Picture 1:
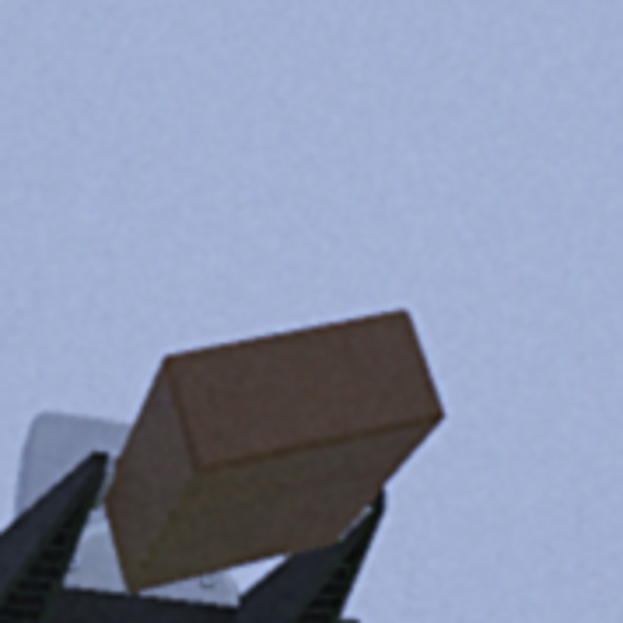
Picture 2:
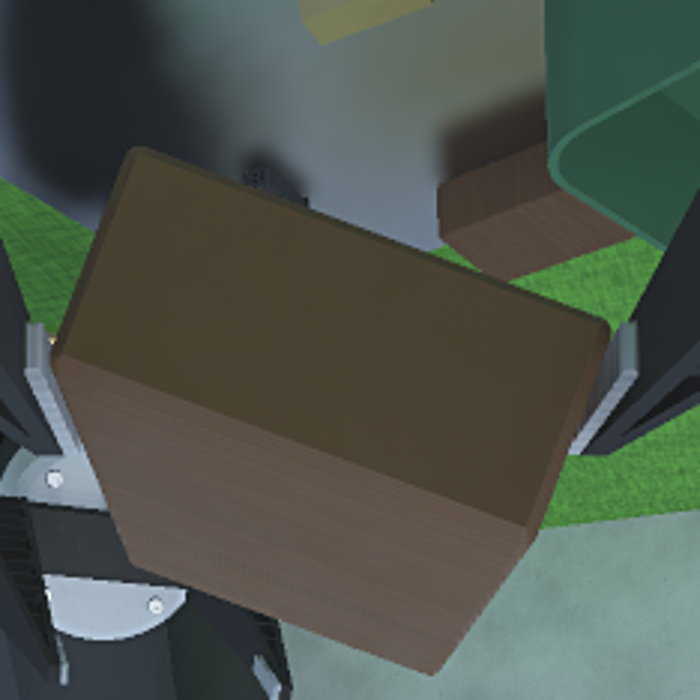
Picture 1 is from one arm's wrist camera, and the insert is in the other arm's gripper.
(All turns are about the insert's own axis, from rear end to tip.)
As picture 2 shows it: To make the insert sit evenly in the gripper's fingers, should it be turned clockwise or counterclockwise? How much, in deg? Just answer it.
counterclockwise, 21°
